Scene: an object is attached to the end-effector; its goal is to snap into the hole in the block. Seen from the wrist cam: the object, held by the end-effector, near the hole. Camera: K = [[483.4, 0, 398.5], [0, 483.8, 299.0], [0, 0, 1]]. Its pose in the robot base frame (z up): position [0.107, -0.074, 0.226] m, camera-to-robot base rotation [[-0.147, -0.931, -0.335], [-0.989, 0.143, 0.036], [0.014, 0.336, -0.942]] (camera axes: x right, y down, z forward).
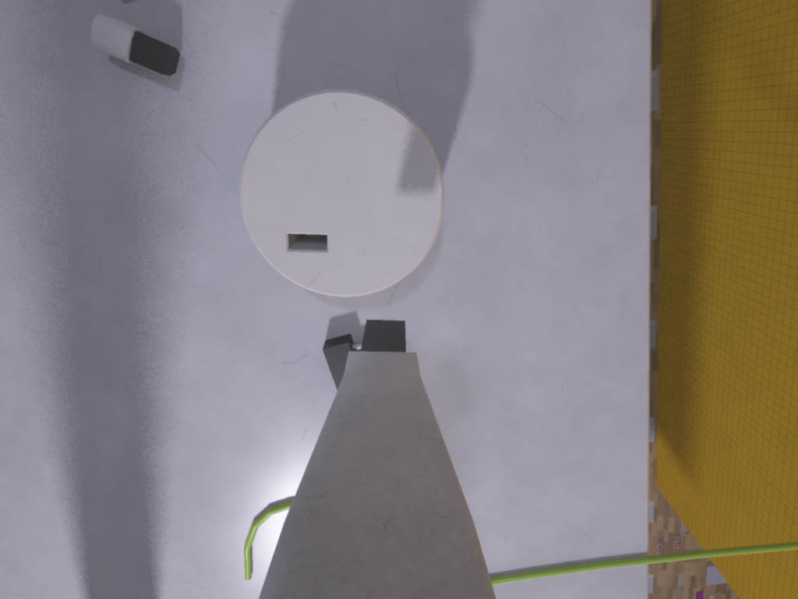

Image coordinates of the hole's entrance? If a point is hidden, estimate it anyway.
x=307, y=242

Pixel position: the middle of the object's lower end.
x=385, y=325

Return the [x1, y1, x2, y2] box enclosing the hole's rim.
[287, 234, 327, 250]

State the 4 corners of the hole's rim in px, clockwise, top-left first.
x=287, y=234, x=326, y=235, x=327, y=250, x=288, y=249

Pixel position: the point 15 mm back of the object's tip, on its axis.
x=384, y=339

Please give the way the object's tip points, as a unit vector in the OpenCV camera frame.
[0.00, -0.30, 0.95]

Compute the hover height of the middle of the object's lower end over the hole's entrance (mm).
38

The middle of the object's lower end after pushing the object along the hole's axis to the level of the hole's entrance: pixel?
x=386, y=294

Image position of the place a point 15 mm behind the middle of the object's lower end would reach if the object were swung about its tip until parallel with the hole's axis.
x=385, y=340

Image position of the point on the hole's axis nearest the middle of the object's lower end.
x=291, y=264

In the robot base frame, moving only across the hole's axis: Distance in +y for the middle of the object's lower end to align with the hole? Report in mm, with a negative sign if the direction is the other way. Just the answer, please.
32

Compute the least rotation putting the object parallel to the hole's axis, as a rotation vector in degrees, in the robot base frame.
[1, -2, 0]

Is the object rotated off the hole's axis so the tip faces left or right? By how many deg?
1° right

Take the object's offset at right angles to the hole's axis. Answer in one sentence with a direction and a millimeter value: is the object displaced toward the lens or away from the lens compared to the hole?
It is displaced 13 mm away from the lens.

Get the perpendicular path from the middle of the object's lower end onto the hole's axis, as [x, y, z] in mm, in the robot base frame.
[30.7, 32.4, 0.0]

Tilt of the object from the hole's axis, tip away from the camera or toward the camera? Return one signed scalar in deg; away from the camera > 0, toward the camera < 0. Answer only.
2
